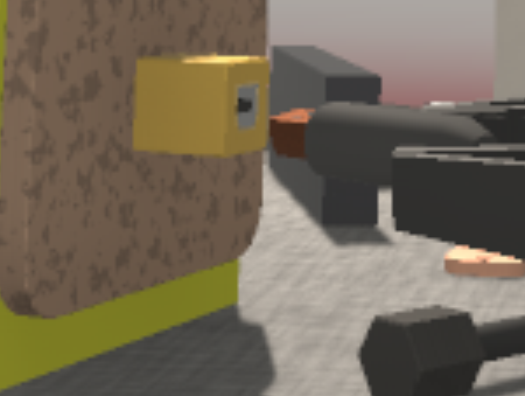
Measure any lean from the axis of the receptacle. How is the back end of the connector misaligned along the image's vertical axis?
Tilted down
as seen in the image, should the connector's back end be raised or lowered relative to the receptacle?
it should be raised.
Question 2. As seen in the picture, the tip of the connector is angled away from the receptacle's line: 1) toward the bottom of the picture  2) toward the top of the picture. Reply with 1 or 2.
2
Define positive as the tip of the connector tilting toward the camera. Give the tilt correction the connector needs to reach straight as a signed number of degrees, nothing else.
19
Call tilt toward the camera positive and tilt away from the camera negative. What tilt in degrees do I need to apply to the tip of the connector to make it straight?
+19°
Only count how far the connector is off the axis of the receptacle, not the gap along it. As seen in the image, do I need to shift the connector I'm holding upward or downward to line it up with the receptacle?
upward
